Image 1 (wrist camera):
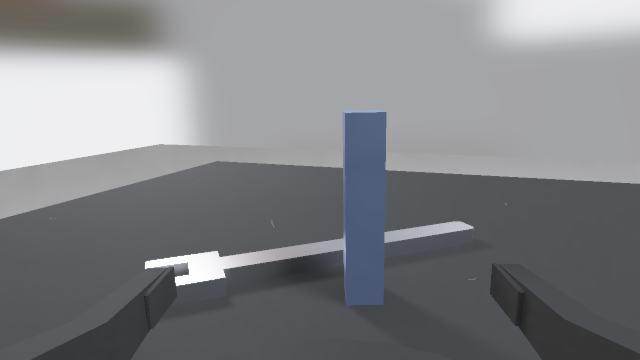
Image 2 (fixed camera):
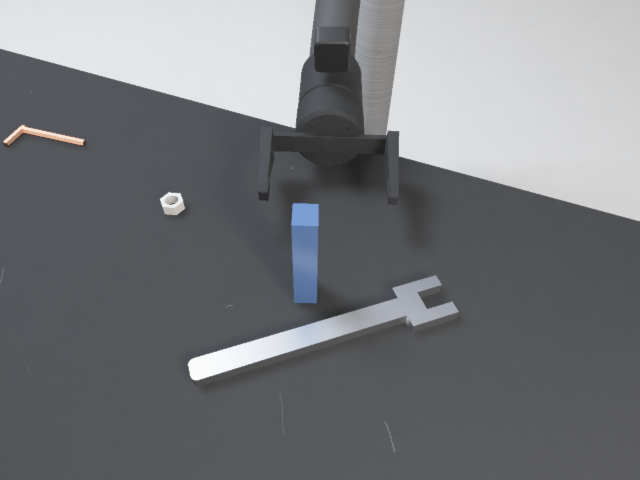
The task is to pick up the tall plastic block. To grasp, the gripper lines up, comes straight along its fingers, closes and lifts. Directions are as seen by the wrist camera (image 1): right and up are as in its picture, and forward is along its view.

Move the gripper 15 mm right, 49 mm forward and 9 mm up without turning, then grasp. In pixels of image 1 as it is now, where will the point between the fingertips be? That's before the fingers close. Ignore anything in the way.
(360, 233)

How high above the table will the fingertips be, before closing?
40 mm

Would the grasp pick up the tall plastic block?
No

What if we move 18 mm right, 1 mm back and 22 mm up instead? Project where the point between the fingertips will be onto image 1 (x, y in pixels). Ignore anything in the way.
(387, 212)

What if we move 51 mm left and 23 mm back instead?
(148, 300)

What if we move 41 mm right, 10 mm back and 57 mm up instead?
(465, 103)

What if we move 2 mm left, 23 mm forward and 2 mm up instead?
(326, 258)
